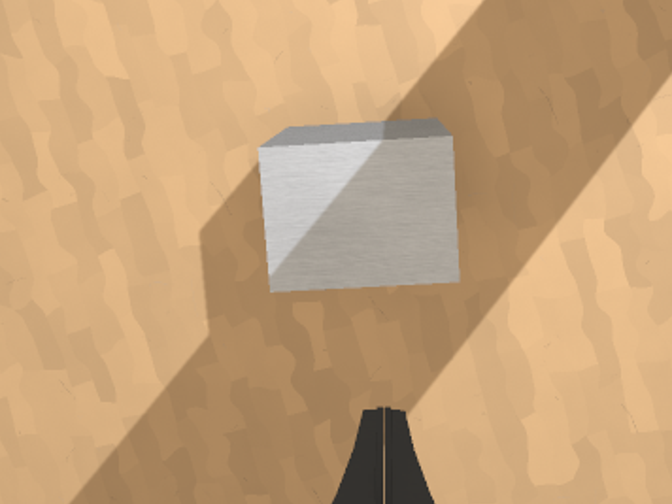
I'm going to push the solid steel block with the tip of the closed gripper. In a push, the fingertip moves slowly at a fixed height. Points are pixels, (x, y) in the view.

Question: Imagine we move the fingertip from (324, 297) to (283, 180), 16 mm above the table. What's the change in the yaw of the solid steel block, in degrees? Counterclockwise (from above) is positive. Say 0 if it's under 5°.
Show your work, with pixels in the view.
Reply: In the view, it goes mostly up.
The center of mass is at (363, 195). Projected to the push's height, it's at (364, 185).
The push's line passes left of the center of mass.
Pushing up, left of the center of mass, turns it clockwise.
Answer: -47
